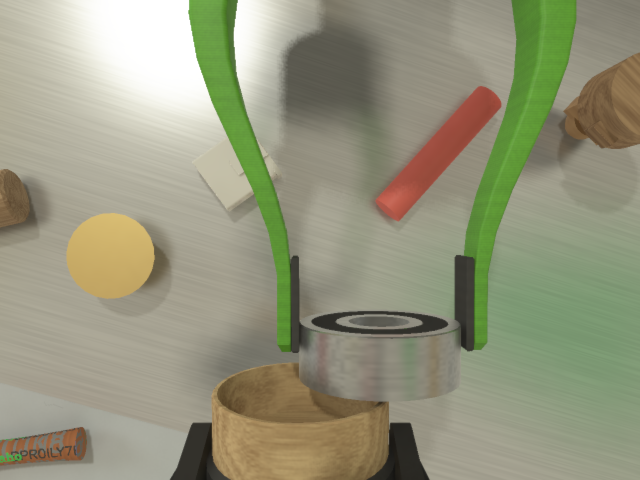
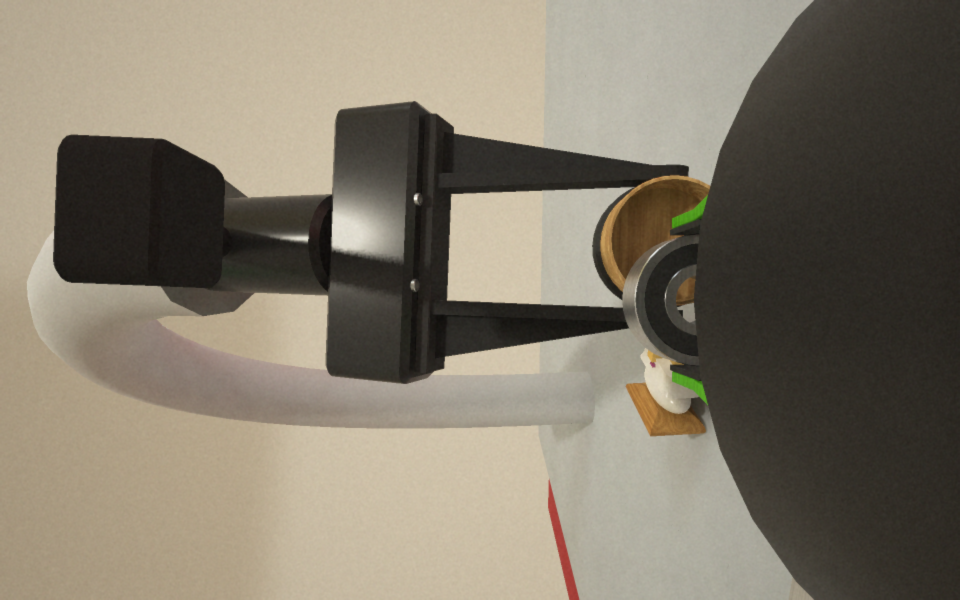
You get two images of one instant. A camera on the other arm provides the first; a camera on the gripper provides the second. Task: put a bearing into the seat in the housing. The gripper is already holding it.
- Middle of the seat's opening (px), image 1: [300, 388]
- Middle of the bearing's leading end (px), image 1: [378, 376]
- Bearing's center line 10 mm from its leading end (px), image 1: [378, 335]
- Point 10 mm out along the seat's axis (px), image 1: [300, 347]
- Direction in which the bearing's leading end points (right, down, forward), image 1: [0.00, 1.00, 0.02]
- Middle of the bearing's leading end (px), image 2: [683, 300]
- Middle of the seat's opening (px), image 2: [673, 240]
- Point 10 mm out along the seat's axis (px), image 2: [683, 236]
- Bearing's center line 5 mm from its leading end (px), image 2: [689, 300]
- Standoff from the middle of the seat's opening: 1.9 mm
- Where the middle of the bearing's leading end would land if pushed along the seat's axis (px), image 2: [681, 300]
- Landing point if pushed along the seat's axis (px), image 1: [378, 383]

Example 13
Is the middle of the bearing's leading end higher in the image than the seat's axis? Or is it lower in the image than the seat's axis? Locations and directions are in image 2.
Lower

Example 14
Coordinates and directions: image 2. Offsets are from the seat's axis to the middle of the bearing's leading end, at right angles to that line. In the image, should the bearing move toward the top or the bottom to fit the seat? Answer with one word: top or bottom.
top

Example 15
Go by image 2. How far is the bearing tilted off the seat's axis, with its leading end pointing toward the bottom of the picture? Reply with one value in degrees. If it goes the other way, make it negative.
-1

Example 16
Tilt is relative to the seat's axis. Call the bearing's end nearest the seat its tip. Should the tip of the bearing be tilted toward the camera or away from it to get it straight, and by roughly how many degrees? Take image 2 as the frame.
Away from the camera, 3°

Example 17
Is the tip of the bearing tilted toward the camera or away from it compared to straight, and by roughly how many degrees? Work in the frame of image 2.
Toward the camera, 3°

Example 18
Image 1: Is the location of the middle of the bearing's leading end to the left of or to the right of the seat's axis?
Right
